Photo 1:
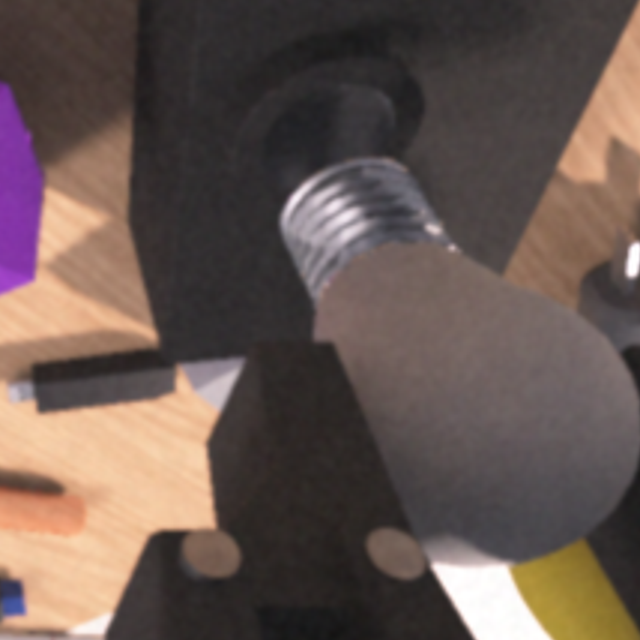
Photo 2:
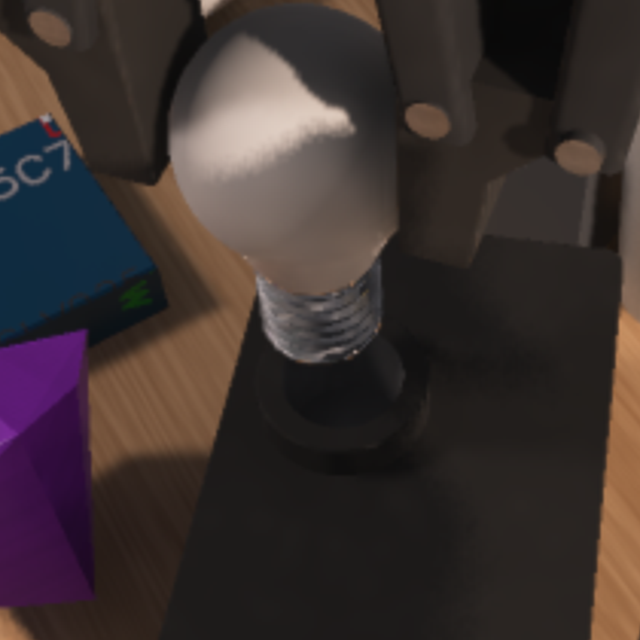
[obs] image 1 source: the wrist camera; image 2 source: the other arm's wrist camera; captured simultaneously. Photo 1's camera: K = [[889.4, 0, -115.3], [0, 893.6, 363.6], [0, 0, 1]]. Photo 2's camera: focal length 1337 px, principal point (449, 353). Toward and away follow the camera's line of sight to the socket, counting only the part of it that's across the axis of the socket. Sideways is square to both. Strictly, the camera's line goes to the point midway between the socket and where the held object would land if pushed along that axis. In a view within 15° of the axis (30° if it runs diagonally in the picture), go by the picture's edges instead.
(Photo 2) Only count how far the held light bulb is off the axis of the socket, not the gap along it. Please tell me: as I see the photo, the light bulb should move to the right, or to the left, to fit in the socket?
To the right

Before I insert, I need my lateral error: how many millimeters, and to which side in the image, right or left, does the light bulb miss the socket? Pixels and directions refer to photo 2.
1.8 mm, left

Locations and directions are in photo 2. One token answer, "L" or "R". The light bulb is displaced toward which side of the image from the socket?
L
